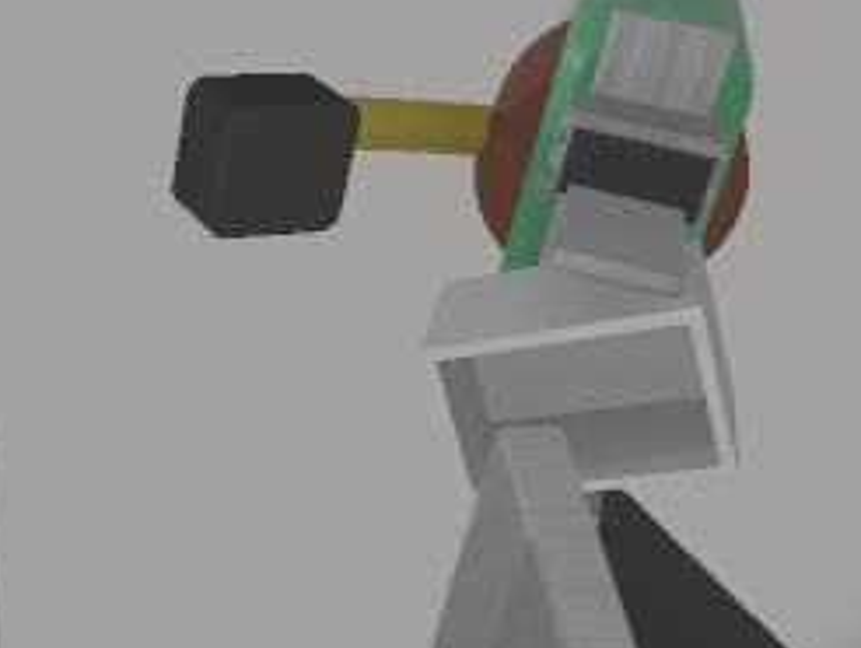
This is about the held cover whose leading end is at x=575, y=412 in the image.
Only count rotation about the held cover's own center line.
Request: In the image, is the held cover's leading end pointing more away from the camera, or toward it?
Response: toward
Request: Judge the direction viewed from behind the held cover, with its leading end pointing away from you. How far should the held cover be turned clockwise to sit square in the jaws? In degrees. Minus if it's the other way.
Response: -28
